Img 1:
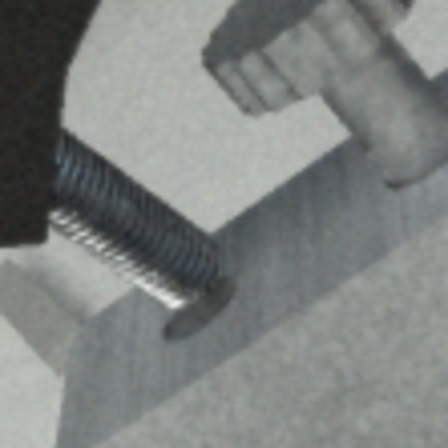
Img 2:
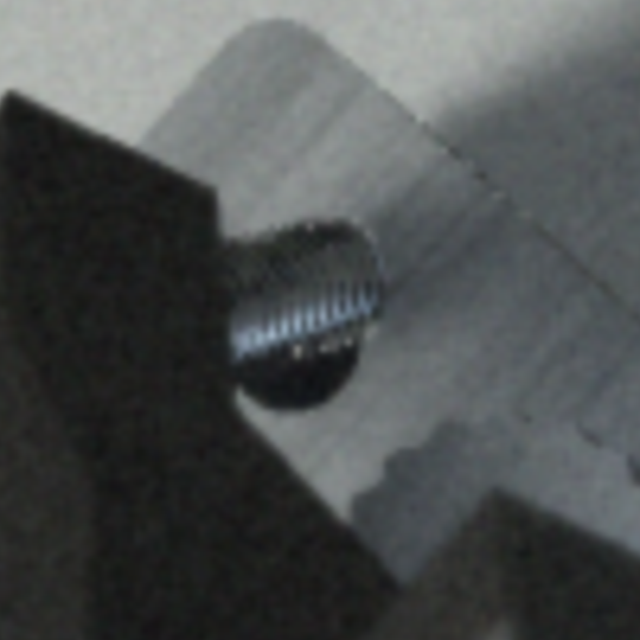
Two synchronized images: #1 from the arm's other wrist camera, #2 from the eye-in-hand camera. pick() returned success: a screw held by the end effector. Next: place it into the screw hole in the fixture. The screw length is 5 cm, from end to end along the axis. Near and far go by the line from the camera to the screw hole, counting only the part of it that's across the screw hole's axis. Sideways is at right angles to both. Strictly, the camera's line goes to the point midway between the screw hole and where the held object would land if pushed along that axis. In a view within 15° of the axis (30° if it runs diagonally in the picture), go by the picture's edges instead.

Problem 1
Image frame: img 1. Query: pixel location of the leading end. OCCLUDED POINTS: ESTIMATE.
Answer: (189, 272)
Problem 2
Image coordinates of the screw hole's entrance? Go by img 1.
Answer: (200, 308)
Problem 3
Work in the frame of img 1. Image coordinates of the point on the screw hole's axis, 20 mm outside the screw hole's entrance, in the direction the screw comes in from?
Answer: (59, 150)
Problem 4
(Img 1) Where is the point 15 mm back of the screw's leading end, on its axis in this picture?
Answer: (88, 200)
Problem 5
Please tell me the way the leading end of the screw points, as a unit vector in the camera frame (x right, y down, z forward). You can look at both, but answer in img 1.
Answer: [0.69, 0.36, 0.62]
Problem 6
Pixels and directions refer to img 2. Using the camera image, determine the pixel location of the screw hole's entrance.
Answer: (292, 343)
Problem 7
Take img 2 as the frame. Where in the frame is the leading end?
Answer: (337, 279)
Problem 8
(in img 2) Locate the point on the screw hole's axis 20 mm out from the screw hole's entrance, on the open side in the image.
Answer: (184, 288)
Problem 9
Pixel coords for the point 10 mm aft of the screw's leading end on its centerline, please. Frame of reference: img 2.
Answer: (238, 304)
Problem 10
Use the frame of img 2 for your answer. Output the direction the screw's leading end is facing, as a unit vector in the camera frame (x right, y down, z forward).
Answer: [0.62, -0.19, 0.76]
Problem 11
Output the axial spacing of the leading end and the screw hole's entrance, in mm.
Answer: 1.7 mm
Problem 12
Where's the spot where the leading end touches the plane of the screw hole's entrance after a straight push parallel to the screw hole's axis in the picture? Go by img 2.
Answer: (345, 284)
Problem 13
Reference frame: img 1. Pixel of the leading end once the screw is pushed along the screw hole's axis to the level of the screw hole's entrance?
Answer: (200, 285)
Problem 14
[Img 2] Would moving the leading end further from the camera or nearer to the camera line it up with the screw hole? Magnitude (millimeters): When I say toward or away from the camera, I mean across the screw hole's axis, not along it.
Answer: further, 1.1 mm
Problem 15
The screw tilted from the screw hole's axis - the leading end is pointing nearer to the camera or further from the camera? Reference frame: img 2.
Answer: nearer
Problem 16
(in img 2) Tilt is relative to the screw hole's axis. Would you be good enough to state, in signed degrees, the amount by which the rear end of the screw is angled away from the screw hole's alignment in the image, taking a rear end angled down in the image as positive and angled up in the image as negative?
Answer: +24°
